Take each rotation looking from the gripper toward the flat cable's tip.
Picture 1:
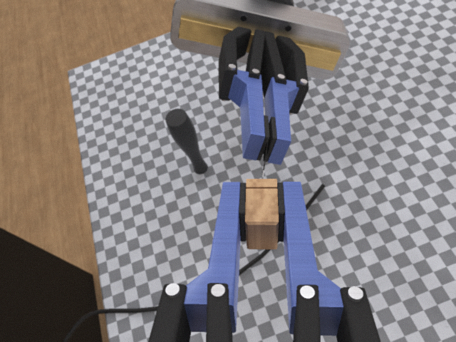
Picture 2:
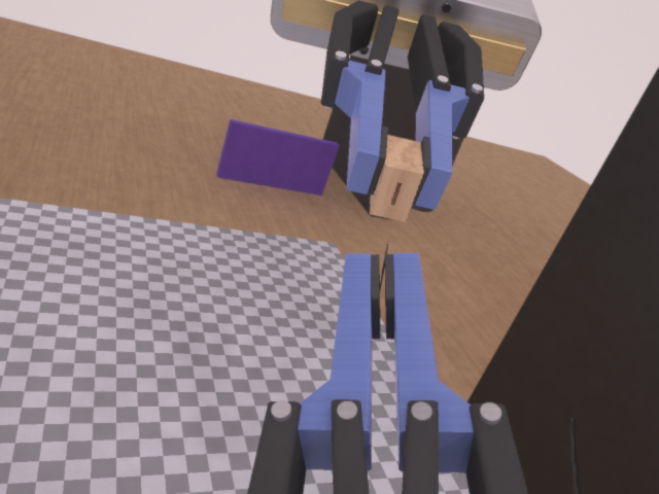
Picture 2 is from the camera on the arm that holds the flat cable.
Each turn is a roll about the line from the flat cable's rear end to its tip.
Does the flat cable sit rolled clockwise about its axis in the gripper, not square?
Yes

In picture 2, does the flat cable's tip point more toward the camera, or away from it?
Away

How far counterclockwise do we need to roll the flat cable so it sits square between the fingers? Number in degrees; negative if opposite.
+10.9

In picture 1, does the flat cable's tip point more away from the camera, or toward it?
Toward
